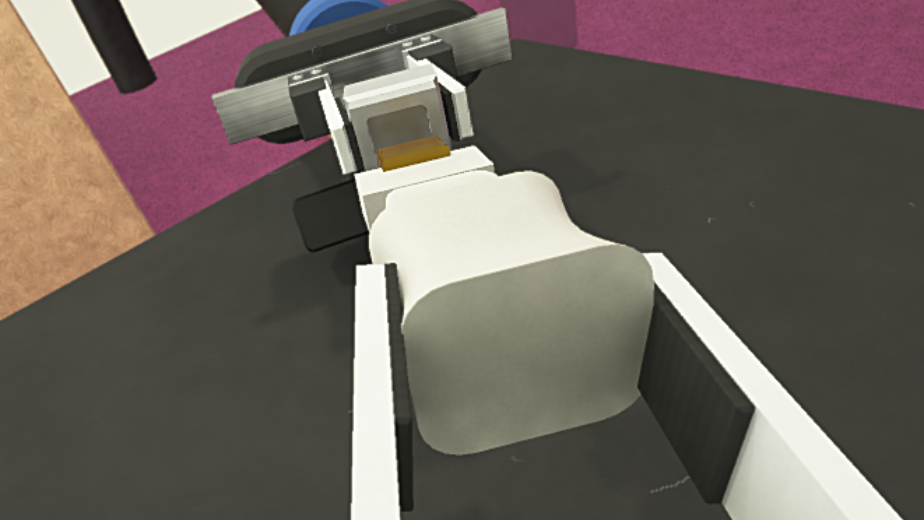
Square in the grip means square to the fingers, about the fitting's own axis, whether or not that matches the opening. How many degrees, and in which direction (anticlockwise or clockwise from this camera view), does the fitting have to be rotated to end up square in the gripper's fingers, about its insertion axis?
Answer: 8°, clockwise

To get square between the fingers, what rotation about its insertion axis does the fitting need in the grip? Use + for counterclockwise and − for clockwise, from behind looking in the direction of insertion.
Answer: -8°

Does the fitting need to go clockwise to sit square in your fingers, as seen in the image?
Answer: Yes

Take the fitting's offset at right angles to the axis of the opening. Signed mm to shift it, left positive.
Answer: 1.3 mm

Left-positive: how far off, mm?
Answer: -1.3 mm

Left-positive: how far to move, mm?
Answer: 1.3 mm

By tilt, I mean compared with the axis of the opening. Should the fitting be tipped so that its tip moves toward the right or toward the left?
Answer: Its tip should move toward the right.

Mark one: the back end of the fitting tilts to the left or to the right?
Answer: right

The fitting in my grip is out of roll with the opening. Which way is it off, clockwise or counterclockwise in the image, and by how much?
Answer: Clockwise, by 4°.

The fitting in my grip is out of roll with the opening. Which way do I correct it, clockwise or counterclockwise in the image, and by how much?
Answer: Counterclockwise, by 4°.

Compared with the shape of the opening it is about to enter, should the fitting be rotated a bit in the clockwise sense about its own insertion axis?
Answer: No

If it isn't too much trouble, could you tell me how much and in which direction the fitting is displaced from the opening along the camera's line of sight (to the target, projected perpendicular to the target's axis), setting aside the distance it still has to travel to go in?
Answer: 2.0 mm away from the camera

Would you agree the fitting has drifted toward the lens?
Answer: No
